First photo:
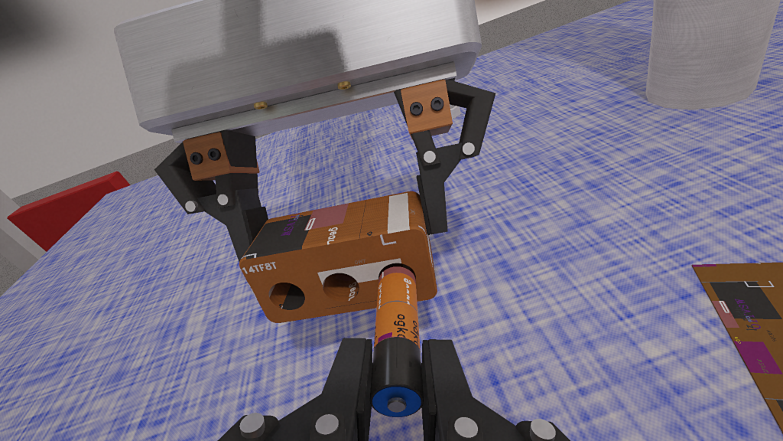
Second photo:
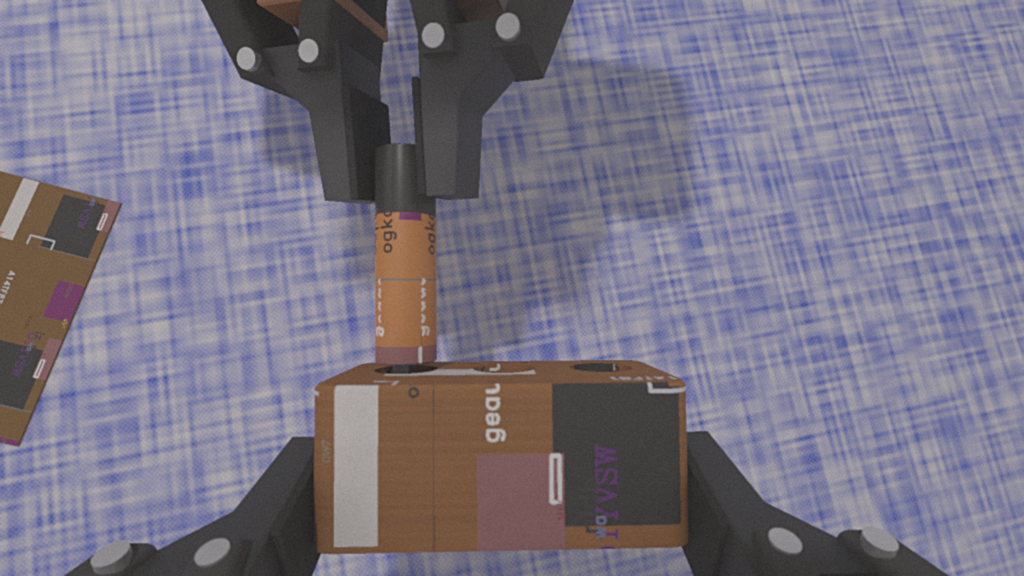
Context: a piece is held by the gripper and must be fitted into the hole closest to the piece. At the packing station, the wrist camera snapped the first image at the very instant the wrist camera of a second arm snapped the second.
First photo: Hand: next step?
It's lined up and straight, so slide it straight in.
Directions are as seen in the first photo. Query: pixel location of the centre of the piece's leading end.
[397, 280]
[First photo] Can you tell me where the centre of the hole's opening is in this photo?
[397, 278]
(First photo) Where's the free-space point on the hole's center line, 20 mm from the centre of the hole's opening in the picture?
[396, 315]
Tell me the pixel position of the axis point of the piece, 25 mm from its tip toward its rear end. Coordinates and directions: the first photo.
[396, 330]
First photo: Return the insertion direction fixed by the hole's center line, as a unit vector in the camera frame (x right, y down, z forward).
[0.02, -0.49, 0.87]
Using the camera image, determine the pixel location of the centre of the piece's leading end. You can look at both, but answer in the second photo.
[406, 361]
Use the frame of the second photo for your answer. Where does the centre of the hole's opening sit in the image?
[406, 369]
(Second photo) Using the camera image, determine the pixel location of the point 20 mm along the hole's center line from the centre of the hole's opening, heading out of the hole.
[406, 284]
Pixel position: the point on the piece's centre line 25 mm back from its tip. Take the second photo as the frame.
[406, 256]
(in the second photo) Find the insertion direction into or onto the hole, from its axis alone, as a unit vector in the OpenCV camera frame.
[0.01, 1.00, -0.03]
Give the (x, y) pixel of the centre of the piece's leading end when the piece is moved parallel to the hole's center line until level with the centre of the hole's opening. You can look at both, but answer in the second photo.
[406, 369]
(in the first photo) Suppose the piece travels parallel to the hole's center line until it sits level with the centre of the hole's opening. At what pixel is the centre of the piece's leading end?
[397, 277]
